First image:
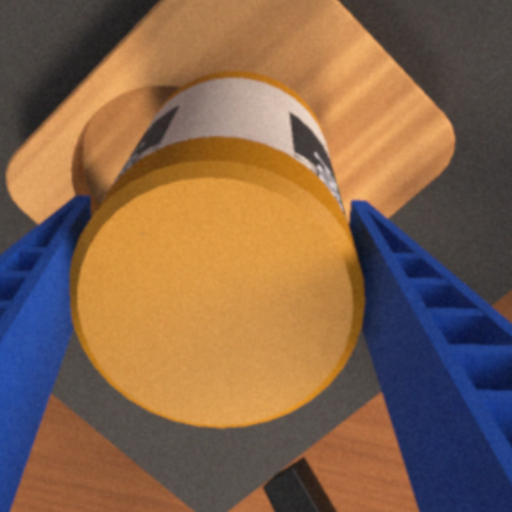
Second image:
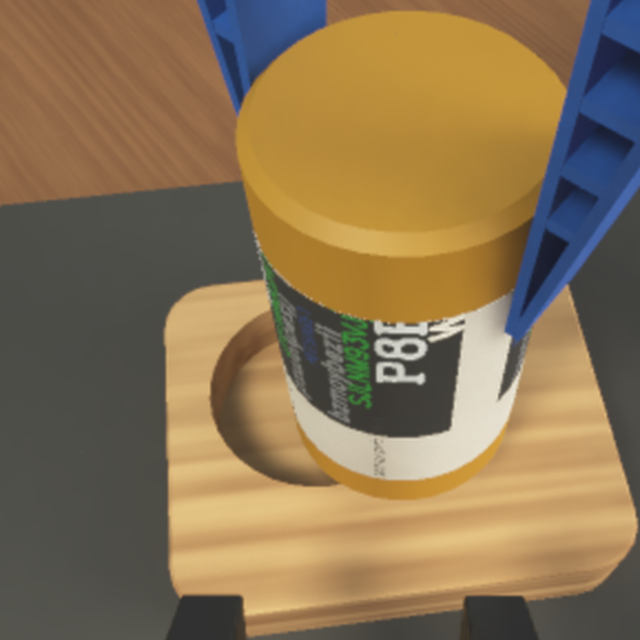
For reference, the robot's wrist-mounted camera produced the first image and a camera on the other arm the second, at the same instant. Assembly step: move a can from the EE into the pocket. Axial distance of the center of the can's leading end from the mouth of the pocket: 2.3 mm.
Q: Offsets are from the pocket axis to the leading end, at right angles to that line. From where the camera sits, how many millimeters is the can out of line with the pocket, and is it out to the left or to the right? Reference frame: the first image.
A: 17.2 mm, to the right

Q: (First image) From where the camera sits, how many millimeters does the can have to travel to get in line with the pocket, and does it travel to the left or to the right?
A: 17.2 mm, to the left

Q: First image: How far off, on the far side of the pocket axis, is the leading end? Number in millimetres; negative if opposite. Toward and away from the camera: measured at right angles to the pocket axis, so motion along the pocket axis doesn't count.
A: -9.5

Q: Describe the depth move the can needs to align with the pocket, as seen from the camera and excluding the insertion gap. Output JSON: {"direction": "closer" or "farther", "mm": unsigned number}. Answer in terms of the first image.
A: {"direction": "farther", "mm": 9.5}

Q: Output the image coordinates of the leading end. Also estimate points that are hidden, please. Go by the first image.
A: (235, 158)

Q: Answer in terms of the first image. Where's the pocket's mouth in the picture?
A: (164, 177)

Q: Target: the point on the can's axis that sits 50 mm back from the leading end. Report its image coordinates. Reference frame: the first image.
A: (224, 236)

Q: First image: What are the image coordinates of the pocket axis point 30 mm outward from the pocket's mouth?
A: (150, 220)

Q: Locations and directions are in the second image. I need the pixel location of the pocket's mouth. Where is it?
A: (318, 386)

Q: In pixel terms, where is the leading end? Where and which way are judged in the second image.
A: (401, 407)

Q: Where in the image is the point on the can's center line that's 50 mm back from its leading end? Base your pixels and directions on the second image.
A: (403, 252)

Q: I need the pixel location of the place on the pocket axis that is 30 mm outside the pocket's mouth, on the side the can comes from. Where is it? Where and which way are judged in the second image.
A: (309, 306)

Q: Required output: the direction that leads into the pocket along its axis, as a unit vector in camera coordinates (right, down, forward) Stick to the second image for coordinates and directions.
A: [0.01, 0.45, 0.89]

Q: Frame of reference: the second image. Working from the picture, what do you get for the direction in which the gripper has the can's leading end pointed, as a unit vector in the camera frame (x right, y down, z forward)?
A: [0.03, 0.46, 0.89]

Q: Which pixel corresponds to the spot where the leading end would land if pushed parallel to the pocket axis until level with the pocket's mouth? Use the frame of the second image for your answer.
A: (400, 412)

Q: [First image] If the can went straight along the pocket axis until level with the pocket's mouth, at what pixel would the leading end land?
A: (235, 156)
